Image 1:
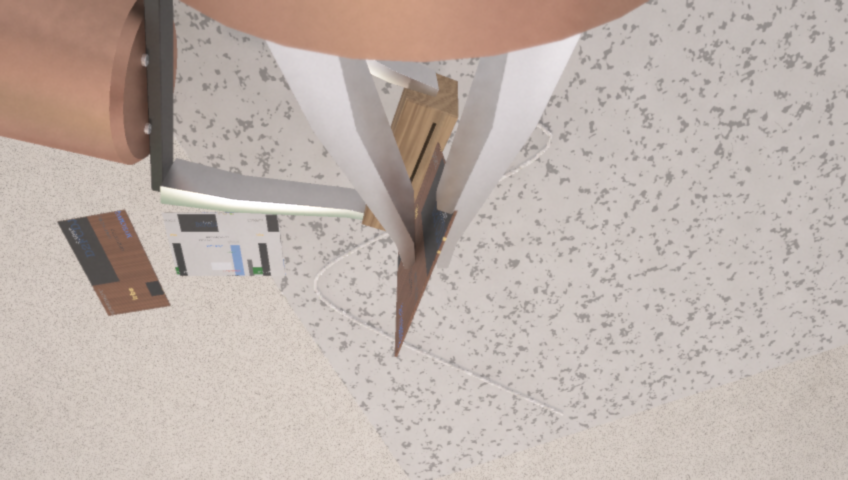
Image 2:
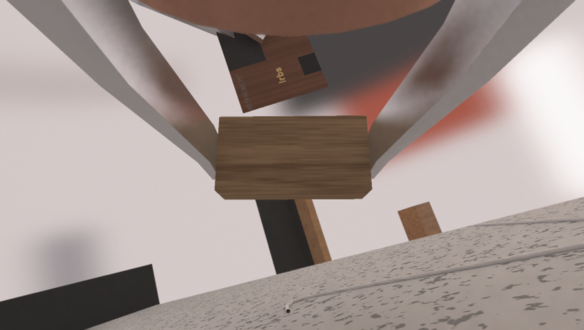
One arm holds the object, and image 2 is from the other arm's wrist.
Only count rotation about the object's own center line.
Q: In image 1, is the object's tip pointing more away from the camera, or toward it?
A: away
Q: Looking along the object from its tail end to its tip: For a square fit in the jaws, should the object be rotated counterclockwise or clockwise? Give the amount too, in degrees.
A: counterclockwise, 21 degrees
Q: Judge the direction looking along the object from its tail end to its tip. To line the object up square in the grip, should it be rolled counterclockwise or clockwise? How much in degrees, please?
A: counterclockwise, 21 degrees
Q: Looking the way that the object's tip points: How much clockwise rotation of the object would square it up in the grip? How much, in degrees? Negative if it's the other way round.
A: -21
